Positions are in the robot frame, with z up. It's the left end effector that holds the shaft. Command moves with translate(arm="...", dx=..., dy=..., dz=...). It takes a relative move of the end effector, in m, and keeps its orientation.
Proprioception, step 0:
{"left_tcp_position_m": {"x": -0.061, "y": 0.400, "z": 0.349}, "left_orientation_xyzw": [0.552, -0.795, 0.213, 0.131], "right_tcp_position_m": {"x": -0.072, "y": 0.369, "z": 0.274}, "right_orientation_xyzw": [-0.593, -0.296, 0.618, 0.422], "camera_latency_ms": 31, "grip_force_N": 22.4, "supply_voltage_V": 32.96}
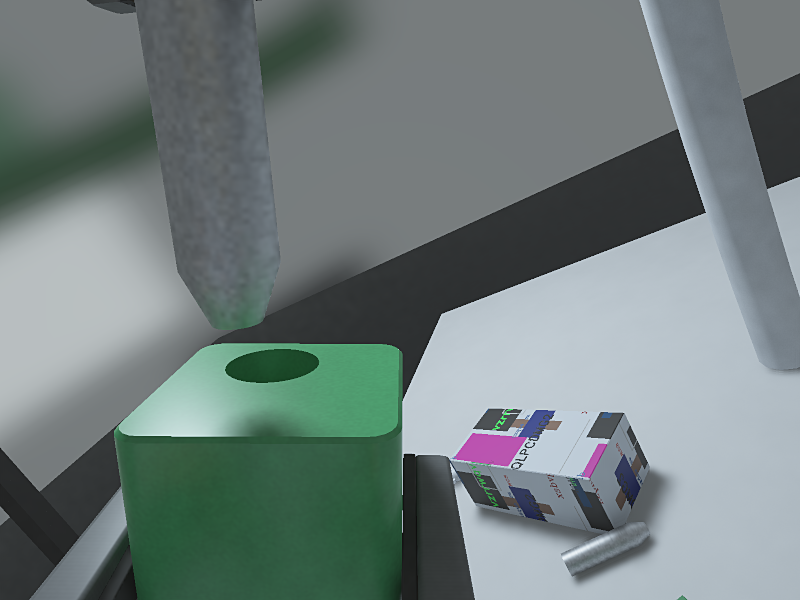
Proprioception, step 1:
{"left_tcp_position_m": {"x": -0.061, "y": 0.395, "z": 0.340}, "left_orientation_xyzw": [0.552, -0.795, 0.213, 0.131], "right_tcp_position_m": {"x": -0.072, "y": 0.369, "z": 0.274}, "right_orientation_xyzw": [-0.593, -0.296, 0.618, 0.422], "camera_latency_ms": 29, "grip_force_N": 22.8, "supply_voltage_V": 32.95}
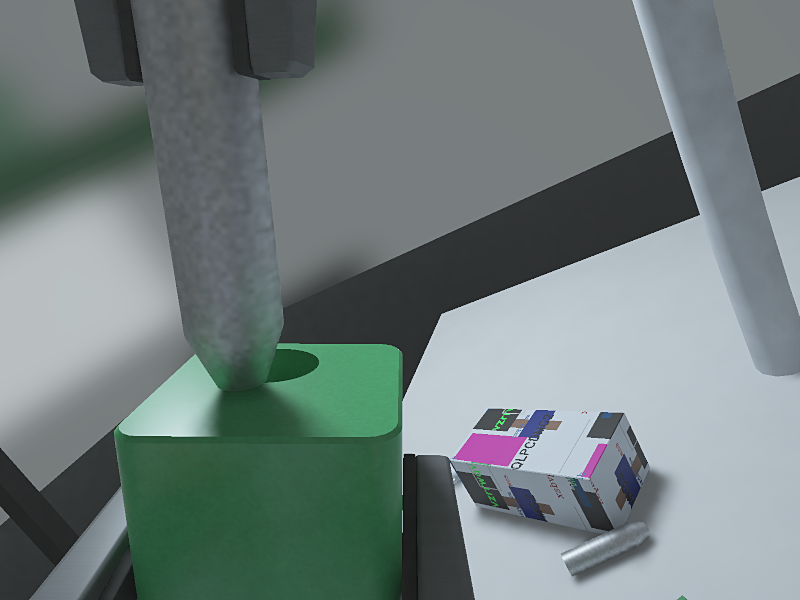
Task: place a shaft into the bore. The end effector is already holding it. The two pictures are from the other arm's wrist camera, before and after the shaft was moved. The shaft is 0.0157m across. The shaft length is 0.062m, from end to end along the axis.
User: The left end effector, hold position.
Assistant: translate(arm="left", dx=0.000, dy=0.000, dz=0.000)
